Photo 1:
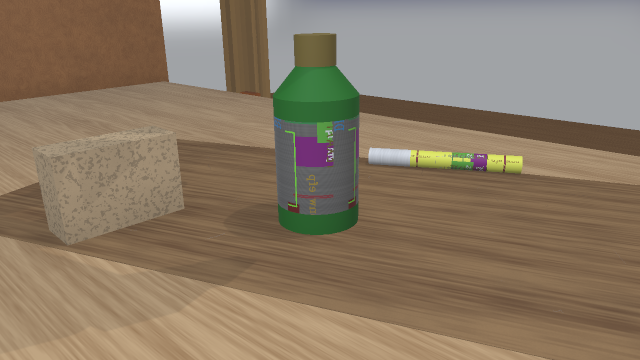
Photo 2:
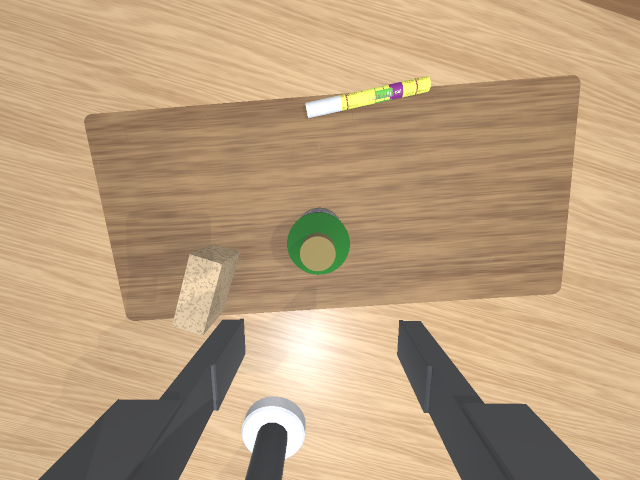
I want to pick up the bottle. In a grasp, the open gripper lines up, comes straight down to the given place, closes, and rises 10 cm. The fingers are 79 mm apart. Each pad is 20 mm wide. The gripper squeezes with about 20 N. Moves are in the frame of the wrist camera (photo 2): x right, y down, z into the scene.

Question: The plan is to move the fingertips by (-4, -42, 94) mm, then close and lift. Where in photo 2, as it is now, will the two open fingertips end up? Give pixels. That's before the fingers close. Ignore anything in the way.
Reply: (271, 248) and (361, 249)

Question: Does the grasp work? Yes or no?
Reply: Yes

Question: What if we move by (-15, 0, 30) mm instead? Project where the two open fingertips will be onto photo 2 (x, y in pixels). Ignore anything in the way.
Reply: (235, 318) and (360, 319)

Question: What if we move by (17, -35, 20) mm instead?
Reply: (282, 263) and (415, 264)

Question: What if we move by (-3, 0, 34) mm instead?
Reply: (256, 316) and (377, 317)

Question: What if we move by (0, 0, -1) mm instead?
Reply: (244, 336) and (398, 338)

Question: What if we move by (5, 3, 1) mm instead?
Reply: (256, 341) and (407, 342)

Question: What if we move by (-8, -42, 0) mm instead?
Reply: (229, 254) and (381, 255)

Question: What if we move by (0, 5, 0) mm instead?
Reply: (245, 345) and (397, 347)

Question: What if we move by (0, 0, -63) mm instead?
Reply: (178, 422) and (468, 425)
